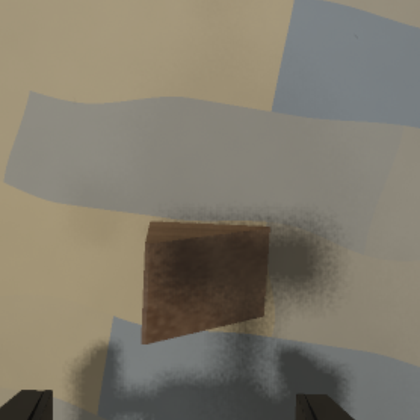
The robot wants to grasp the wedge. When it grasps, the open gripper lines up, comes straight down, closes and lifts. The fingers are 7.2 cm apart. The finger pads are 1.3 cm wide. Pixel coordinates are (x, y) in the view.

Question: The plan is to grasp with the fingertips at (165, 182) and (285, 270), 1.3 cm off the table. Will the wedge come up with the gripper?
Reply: No
